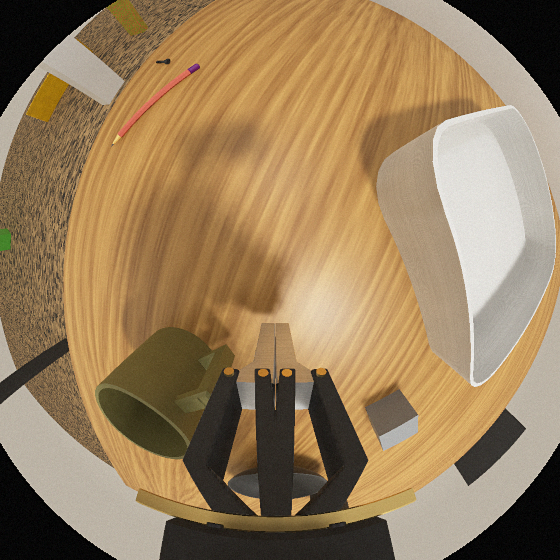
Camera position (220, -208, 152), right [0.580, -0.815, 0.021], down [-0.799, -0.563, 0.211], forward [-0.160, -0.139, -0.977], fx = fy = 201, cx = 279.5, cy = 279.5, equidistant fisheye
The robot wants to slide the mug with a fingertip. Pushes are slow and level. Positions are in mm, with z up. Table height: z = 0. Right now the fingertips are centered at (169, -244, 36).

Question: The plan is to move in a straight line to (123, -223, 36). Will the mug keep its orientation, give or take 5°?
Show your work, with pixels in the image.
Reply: The push goes from (275, 337) to (214, 366).
In the image, it goes mostly left.
The center of mass is at (170, 384).
The push's line passes through the center of mass.
Pushing left, through the center of mass, slides it with almost no turn.
Answer: Yes.

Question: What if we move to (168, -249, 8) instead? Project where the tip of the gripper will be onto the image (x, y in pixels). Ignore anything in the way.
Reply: (279, 323)

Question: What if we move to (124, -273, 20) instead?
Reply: (273, 382)

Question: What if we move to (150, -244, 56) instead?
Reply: (257, 374)
